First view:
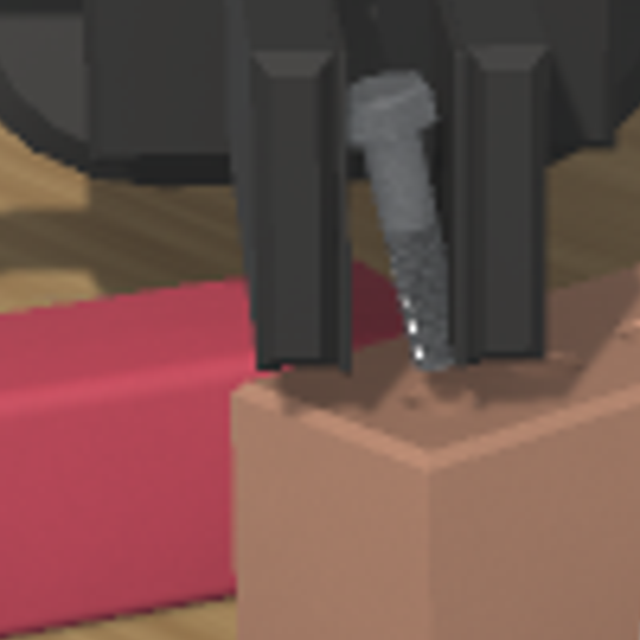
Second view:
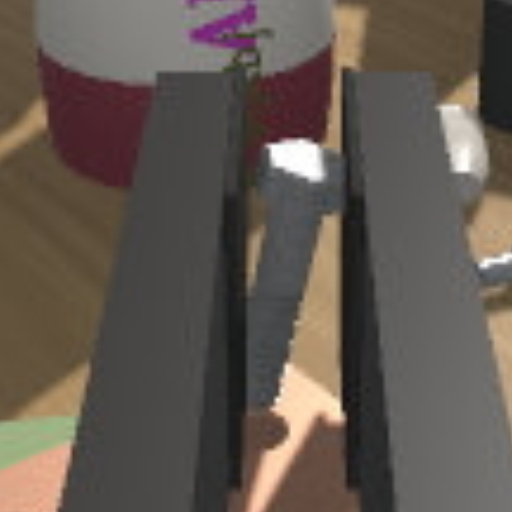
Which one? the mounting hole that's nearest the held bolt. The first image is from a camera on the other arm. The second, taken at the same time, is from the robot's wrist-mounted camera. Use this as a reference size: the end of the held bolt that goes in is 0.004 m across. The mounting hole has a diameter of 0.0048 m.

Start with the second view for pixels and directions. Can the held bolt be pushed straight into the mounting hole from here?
No. Tilt the held bolt's upper end 12° to the left, pivoting on its leading end. Then guide it straight in.
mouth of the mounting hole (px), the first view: [440, 398]
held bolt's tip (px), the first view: [440, 360]
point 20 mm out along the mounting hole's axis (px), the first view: [438, 118]
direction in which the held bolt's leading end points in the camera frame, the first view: [0.21, 0.89, 0.40]
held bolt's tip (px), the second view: [253, 395]
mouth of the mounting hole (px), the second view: [254, 430]
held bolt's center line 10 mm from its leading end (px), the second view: [280, 281]
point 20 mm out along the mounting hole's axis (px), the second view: [250, 192]
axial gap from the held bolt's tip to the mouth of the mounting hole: 2.9 mm
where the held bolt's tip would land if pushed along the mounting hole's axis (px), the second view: [253, 427]
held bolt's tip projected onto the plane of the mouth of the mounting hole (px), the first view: [441, 400]
